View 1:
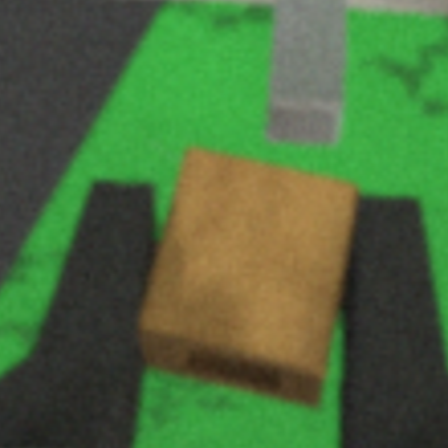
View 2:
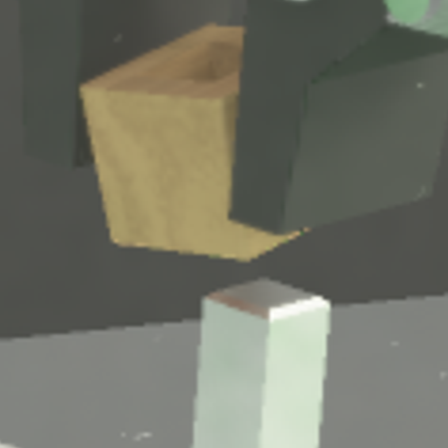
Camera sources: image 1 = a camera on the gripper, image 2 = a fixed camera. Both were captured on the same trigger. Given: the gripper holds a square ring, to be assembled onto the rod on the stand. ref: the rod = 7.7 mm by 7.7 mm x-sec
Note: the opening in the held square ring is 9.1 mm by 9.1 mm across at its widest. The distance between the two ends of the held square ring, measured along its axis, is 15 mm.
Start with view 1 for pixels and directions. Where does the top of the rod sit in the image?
(303, 127)
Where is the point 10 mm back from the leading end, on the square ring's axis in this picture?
(245, 306)
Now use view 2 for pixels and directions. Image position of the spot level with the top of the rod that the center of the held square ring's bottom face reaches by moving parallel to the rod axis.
(237, 288)
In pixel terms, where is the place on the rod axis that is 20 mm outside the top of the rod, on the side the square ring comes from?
(284, 79)
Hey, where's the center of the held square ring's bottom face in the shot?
(242, 219)
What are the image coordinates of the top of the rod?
(267, 294)
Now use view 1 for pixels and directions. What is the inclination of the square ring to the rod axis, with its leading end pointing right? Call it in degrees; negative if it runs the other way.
10
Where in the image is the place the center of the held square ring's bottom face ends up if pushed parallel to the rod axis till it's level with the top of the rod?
(276, 130)
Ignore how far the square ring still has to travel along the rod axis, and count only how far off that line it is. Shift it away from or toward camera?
Toward
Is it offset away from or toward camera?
Away
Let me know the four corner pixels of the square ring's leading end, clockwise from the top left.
(186, 143), (362, 183), (350, 238), (192, 201)
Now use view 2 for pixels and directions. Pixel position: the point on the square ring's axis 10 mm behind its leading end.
(221, 115)
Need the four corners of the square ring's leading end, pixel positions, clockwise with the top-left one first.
(108, 243), (236, 179), (378, 195), (249, 262)
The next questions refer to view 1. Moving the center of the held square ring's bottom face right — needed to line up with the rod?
yes
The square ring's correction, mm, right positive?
2.7 mm
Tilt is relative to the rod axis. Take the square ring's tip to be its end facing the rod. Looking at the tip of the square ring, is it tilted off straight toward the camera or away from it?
Toward
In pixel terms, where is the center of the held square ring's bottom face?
(272, 193)
